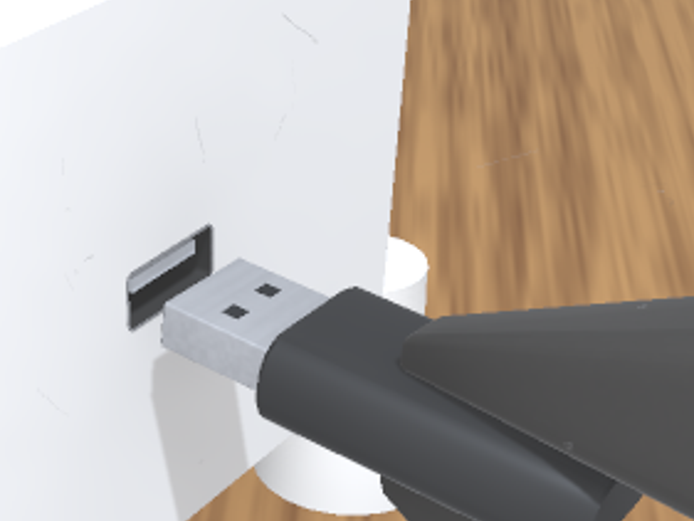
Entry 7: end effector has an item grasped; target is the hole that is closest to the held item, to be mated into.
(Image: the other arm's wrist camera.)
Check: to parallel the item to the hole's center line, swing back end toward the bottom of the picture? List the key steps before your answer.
Tip at (199, 300)
30 mm back along its center line: (480, 428)
If it were straight, that would be at (486, 401)
The difference has a component of 27.9 px toward the bottom of the picture
At about 12.2 px/mm, that's 27.9 / 12.2 = 2.3 mm
Its back end leans asin(2.3 / 30) = 4° that way, so its tip points toward the top of the picture
Answer: No
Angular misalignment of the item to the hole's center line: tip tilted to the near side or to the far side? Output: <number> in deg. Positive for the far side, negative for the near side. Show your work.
If it were straight, the item would be seen about 58° from end-on
It's seen about 62° from end-on
Its back end leans 62 - 58 = 4° to the far side, so its tip points to the near side
Answer: -4
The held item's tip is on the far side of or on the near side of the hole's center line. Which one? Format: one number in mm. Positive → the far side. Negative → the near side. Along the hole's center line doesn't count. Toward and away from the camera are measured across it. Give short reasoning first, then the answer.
Tip at (199, 300), hole at (171, 277)
Gap along the axis ≈ 2.7 mm
Pushed straight in, it lands at (176, 292)
Its miss has a component of 9.6 px to the far side
Scale that way ≈ 5.8 px/mm
Offset = 9.6 / 5.8 = 1.7 mm
Answer: 1.7
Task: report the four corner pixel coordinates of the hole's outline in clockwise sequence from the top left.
(127, 277), (211, 224), (211, 276), (129, 330)
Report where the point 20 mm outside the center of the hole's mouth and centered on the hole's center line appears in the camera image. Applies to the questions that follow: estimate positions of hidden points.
(354, 340)
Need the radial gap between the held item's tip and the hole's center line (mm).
2.0
